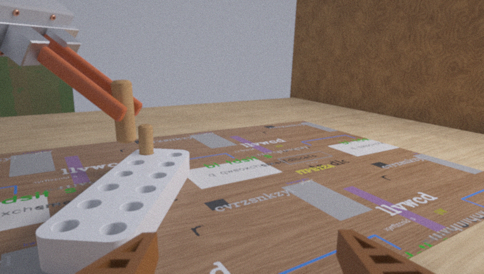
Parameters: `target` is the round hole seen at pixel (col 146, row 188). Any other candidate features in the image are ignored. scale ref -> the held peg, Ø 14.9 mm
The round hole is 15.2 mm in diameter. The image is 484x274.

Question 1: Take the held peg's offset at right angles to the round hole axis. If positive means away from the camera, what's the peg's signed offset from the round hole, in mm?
+8.8 mm

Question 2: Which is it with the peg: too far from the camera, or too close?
Too far from the camera, 8.8 mm.

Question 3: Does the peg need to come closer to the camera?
Yes.

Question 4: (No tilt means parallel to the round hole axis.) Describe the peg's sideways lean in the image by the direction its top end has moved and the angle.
Left, 2°

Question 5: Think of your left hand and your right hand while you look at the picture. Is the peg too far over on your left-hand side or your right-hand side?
It's too far over on the left-hand side.

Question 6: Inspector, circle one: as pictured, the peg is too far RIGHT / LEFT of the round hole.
Left
